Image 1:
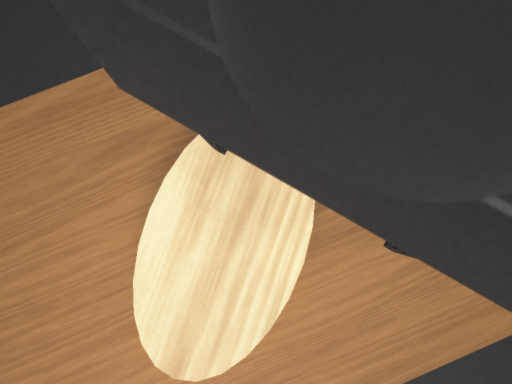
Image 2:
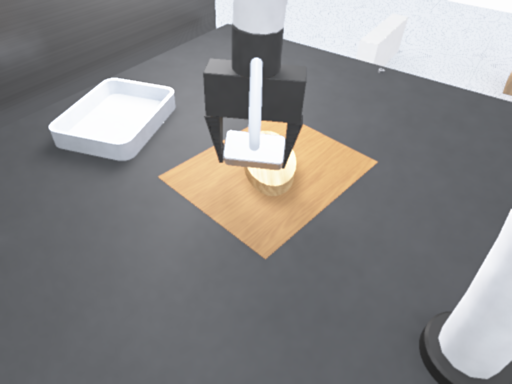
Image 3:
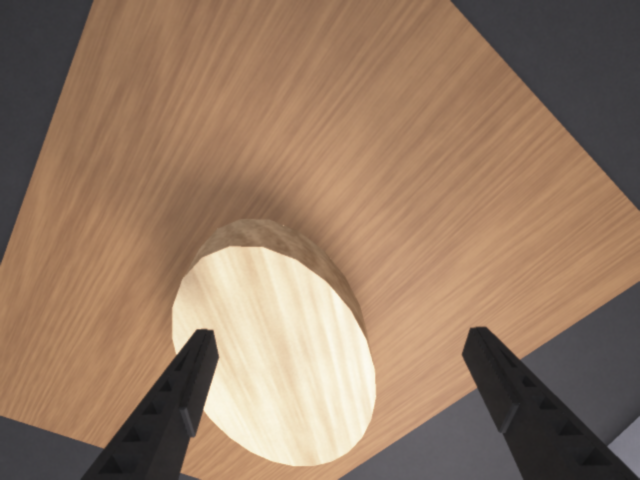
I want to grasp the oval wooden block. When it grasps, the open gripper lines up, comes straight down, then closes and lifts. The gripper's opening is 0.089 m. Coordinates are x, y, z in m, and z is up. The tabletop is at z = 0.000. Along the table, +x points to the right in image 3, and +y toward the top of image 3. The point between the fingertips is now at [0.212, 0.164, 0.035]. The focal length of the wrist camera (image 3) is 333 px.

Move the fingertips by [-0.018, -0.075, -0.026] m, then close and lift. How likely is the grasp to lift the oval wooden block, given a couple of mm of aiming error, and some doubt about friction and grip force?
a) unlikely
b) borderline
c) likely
b

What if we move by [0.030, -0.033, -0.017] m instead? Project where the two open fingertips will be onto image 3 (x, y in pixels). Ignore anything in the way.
[303, 365] and [499, 363]

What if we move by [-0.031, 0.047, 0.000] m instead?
[81, 227] and [393, 226]
